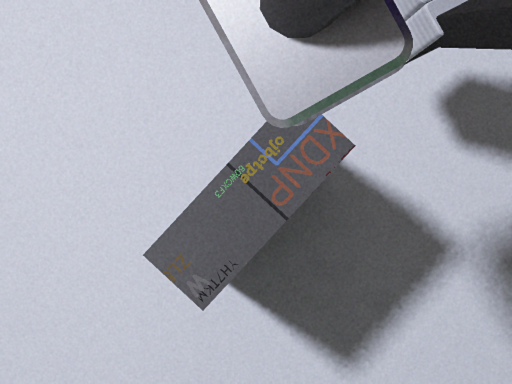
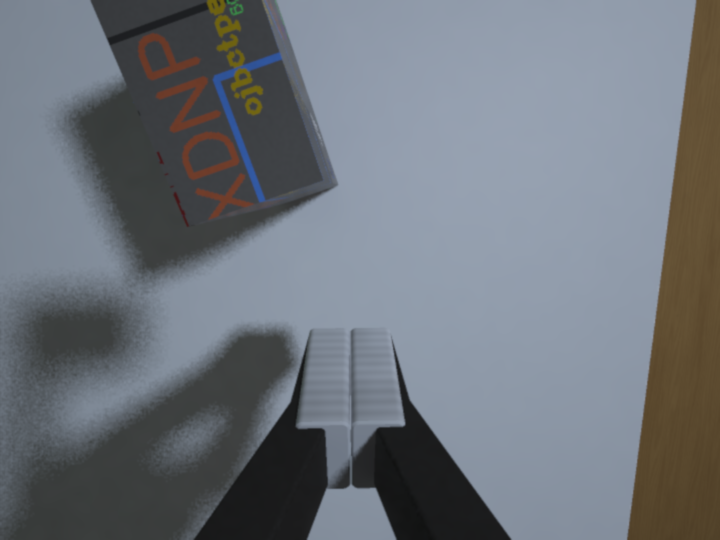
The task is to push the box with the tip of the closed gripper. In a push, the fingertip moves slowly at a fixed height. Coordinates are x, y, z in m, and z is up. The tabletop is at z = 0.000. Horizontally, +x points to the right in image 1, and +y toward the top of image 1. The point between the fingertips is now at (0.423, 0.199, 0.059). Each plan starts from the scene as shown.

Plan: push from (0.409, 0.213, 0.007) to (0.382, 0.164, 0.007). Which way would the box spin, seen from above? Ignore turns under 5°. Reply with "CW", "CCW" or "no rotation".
no rotation

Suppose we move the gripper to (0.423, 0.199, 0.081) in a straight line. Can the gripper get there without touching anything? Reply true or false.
true

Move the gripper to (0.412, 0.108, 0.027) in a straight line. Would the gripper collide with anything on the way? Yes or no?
No

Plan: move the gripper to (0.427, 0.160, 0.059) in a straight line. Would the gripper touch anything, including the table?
No.
